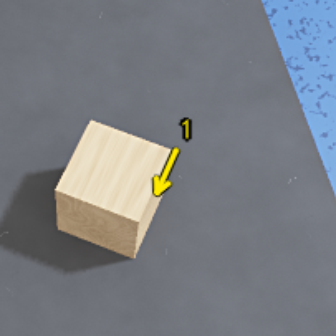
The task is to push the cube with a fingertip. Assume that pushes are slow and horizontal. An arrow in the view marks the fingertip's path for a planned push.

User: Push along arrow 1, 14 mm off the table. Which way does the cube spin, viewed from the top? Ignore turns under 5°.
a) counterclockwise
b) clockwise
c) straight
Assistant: b
